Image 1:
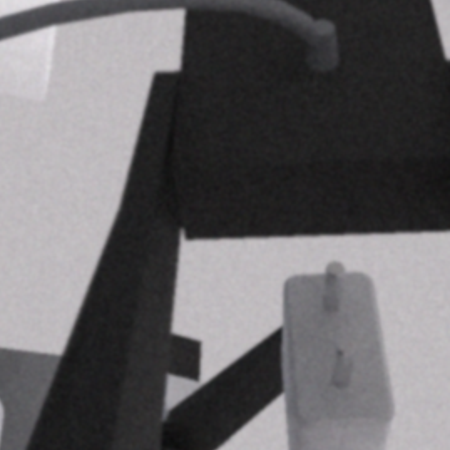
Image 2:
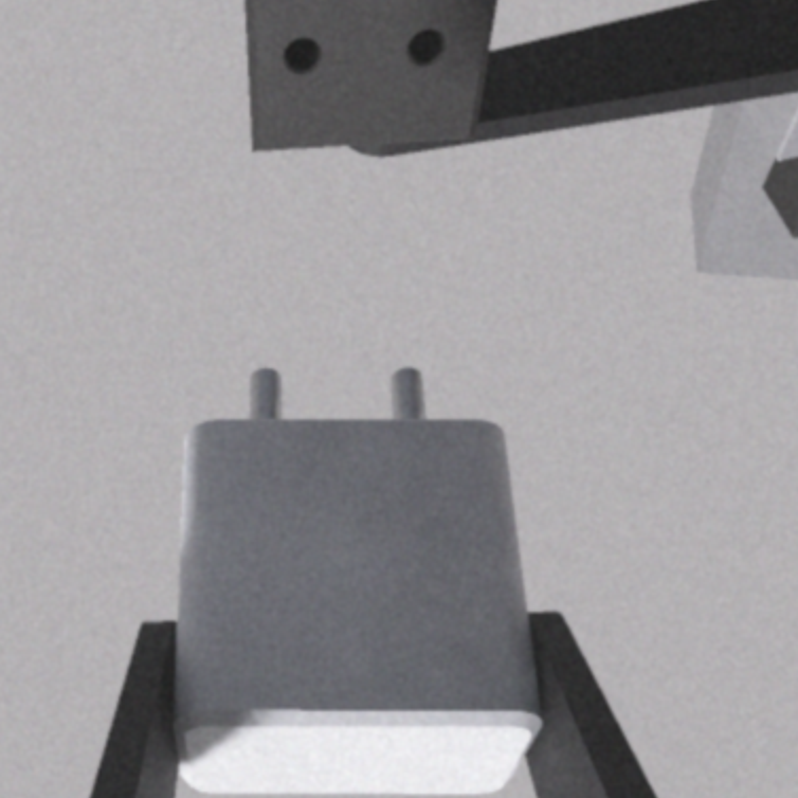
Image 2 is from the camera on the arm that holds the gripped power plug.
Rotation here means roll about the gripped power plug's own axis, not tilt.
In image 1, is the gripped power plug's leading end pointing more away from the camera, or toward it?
Toward

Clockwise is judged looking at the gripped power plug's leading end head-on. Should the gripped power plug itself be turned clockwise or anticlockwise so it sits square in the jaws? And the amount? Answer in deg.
3 degrees clockwise

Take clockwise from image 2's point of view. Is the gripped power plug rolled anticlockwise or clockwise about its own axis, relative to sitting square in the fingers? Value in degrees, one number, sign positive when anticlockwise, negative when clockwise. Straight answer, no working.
-3
